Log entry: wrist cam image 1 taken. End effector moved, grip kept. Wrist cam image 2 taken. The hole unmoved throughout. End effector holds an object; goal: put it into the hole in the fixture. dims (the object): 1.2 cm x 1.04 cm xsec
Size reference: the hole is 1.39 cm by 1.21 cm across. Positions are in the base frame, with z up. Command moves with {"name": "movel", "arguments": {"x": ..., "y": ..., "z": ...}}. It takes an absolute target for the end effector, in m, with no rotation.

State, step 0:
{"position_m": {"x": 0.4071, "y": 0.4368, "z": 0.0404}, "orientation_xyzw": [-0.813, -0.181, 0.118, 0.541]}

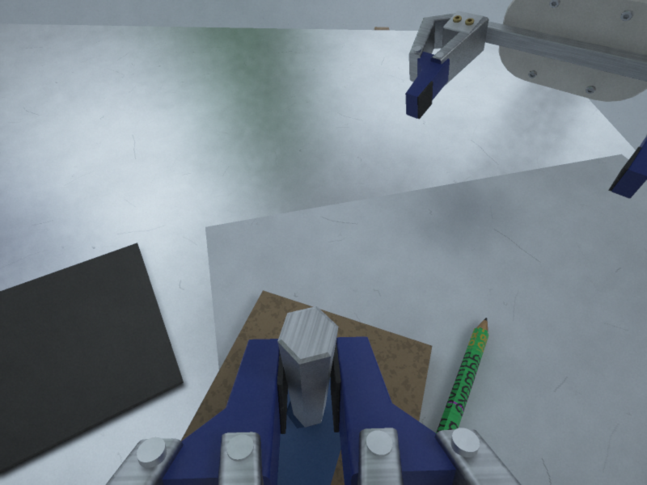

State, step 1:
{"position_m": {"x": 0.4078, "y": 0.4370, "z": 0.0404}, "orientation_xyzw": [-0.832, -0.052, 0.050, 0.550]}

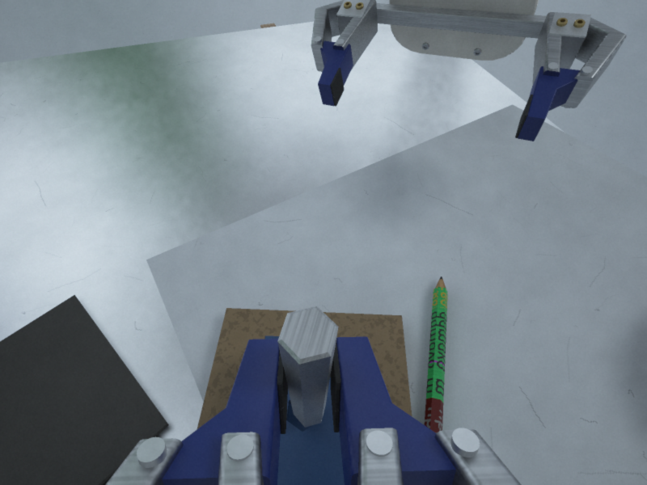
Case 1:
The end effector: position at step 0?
{"x": 0.4071, "y": 0.4368, "z": 0.0404}
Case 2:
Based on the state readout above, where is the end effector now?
{"x": 0.4078, "y": 0.4370, "z": 0.0404}
